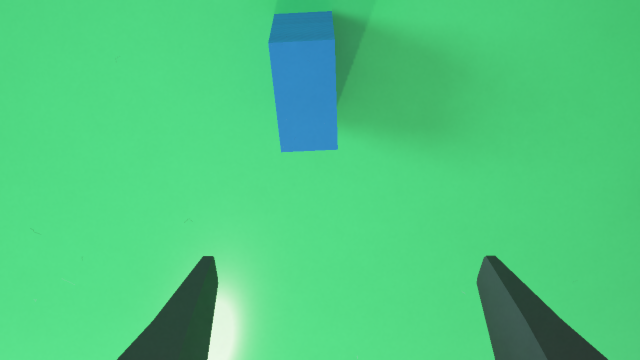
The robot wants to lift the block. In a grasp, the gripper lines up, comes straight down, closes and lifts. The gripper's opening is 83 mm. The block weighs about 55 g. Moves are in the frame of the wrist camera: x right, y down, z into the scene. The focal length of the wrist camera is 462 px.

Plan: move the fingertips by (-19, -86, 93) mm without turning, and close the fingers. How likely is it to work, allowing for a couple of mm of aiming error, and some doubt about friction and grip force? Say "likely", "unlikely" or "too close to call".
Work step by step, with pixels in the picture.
Open fingertips: (220, 67) and (381, 68)
Their height above the table: 5 mm
Way in: clear.
The fingers overlap it by 34 mm from their tips.
Width at the pads: 28 mm
Once gripped, the pads press on it head-on.
Weight: about 55 g
Center of mass: (306, 82), 2 mm horizontally from the middle of where it's gripped
The pads can hold that.
Answer: likely
